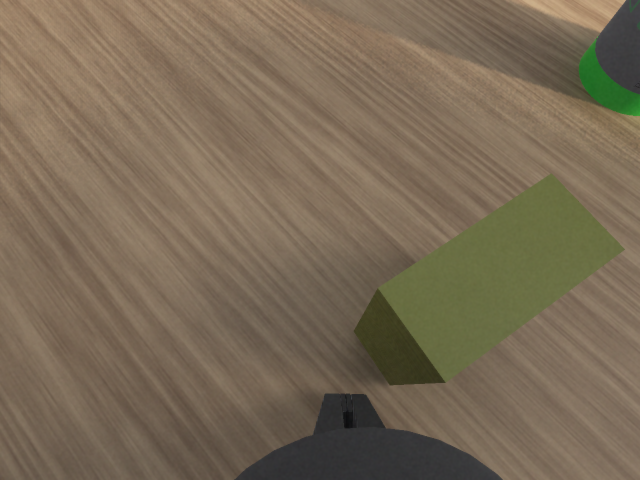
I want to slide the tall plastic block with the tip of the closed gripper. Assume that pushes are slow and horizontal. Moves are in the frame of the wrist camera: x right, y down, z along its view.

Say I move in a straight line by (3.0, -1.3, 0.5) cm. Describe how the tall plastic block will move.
It slides, and turns counterclockwise by about 20° (seen from above).
